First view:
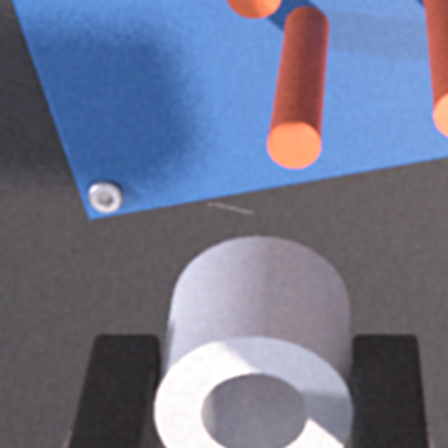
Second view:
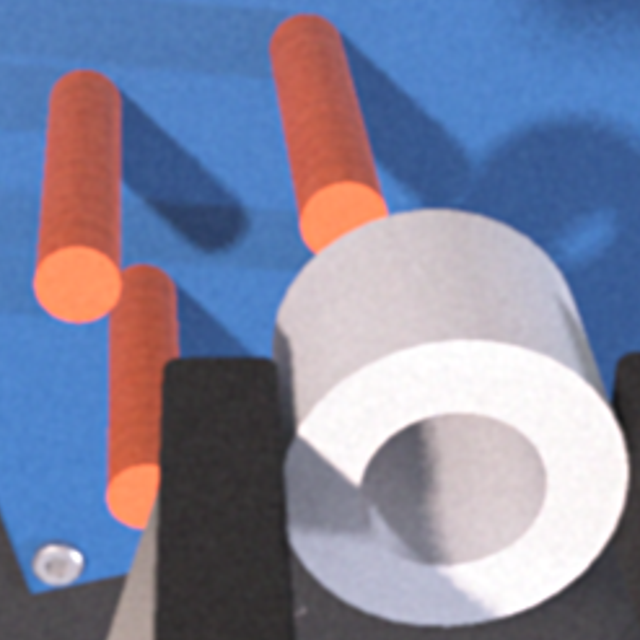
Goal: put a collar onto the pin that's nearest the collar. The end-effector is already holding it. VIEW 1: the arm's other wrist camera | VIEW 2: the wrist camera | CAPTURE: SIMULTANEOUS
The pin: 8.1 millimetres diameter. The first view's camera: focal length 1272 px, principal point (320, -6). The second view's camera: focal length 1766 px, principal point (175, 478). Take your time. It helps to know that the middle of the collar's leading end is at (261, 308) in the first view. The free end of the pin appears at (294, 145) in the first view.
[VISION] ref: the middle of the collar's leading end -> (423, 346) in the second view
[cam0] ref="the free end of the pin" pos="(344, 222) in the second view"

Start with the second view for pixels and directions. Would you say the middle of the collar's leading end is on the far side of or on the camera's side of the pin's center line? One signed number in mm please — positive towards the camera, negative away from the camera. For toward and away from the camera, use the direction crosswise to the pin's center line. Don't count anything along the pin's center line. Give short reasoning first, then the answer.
The second view: leading end at (423, 346), pin at (344, 222)
The first view: leading end at (261, 308), pin at (294, 145)
Let g be the gap along the axis, d the offset away from the second view's camera, and s the offset to the right in the second view
s ≈ 3.9 mm
In the second view it looks 10.5 mm out along the axis: 0.47 g + 0.88 d - 0.02 s = 10.5
In the first view it looks 21.6 mm out along the axis: 0.51 g - 0.81 d + 0.3 s = 21.6
Solving: g = 32.0 mm, d = -5.1 mm
Final answer: 5.1
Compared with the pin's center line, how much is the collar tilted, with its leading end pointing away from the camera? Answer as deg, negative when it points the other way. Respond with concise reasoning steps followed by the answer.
Leading end at (423, 346)
10 mm back along its center line: (437, 416)
If it were straight, that would be at (442, 418)
The difference has a component of 3.3 px towards the camera
At about 11.42 px/mm, that's 3.3 / 11.42 = 0.3 mm
Its rear end leans asin(0.3 / 10) = 2° that way, so its leading end points away from the camera
Final answer: 2
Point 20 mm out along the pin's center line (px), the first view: (285, 219)
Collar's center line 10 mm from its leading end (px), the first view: (257, 359)
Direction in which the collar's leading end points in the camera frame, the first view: [0.00, -0.42, 0.91]
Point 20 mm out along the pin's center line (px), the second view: (368, 332)
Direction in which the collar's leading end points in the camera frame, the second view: [0.01, -0.56, 0.83]
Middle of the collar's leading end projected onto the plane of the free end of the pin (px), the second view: (374, 164)
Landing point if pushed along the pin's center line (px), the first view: (277, 177)
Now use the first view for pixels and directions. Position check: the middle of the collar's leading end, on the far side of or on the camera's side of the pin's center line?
Far side
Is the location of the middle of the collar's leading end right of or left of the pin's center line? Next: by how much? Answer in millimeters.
1.9 mm left
